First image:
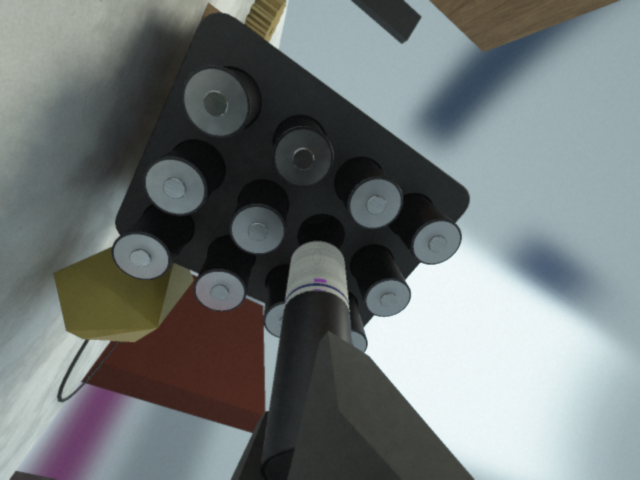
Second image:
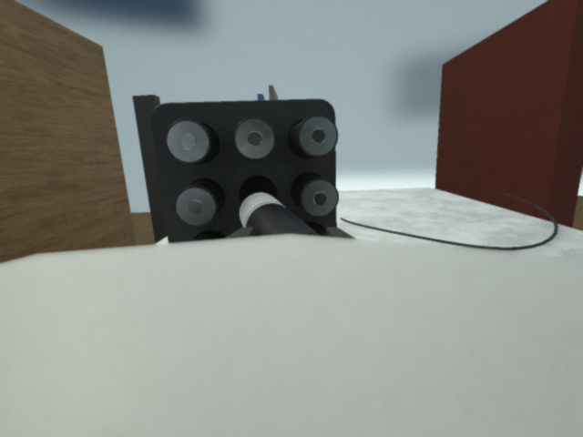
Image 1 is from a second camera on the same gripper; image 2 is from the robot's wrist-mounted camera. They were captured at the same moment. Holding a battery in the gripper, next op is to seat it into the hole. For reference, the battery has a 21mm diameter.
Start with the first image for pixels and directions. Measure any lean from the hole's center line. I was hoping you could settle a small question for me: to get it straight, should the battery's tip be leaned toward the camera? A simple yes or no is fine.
No

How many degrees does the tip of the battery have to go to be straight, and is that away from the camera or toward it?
4°, away from the camera

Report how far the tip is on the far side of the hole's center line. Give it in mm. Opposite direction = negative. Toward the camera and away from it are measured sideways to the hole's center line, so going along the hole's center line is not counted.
-3.6

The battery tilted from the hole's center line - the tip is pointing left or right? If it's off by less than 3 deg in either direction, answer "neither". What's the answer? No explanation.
right

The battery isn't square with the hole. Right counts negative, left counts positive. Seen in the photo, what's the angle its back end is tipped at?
7°
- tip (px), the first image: [317, 263]
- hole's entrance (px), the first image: [321, 235]
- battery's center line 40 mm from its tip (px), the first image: [315, 348]
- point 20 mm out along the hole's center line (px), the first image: [325, 256]
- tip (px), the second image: [260, 212]
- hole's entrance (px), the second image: [258, 194]
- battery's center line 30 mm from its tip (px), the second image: [272, 229]
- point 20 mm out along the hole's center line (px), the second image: [259, 199]
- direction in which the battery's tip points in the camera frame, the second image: [-0.26, -0.22, 0.94]
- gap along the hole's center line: 30.0 mm
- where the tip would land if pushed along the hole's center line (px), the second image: [258, 202]
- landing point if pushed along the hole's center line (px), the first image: [312, 230]
